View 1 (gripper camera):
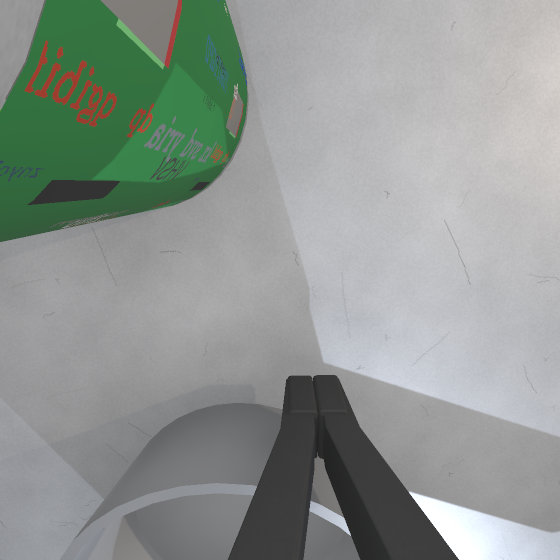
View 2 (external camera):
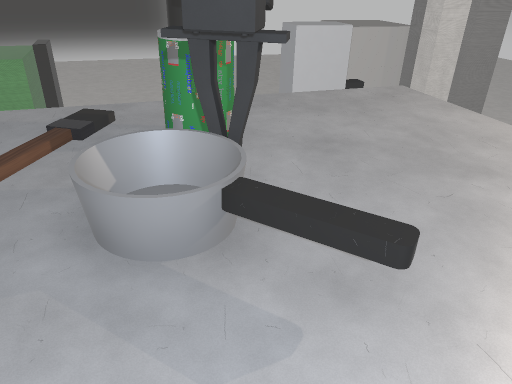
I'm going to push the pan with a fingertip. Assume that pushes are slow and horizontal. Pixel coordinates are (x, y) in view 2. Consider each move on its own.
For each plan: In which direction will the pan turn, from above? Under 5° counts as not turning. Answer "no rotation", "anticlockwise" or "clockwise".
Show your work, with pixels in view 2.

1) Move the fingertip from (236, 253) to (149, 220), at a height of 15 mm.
Center of mass: (174, 198)
Looking along the push, its line passes 26 mm left of the center of mass.
Pushing on the left turns it clockwise.
Answer: clockwise

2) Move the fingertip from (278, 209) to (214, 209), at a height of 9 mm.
Center of mass: (174, 198)
Looking along the push, its line passes 1 mm right of the center of mass.
That leaves almost no lever to turn it.
Answer: no rotation

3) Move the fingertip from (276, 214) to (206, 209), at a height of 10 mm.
Center of mass: (174, 198)
Looking along the push, its line passes 4 mm right of the center of mass.
That leaves almost no lever to turn it.
Answer: no rotation
